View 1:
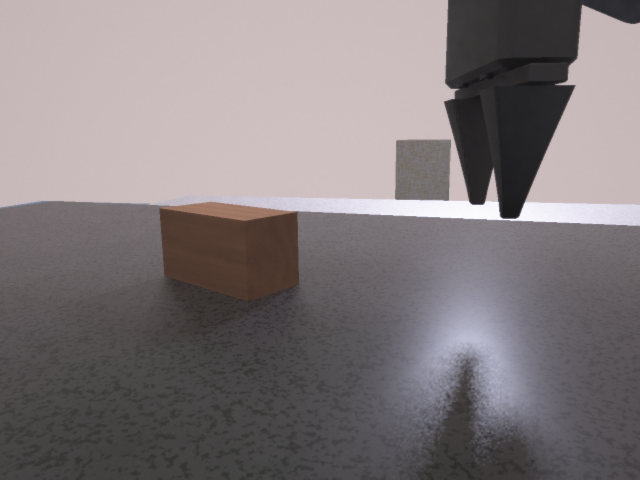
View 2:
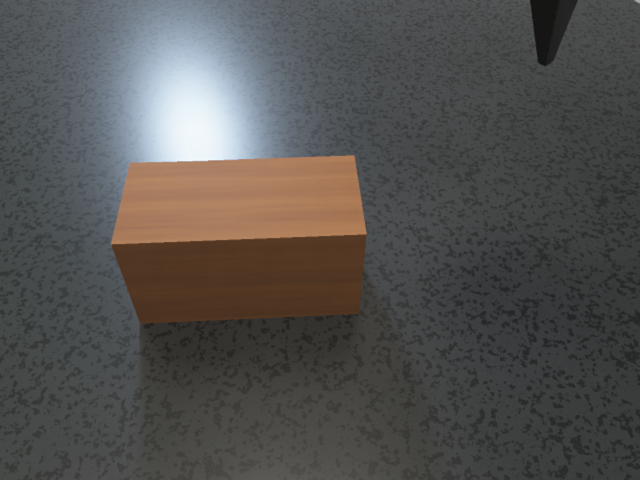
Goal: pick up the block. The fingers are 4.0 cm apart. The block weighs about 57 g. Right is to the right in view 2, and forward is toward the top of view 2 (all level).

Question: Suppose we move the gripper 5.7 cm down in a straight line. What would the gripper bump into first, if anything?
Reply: The table
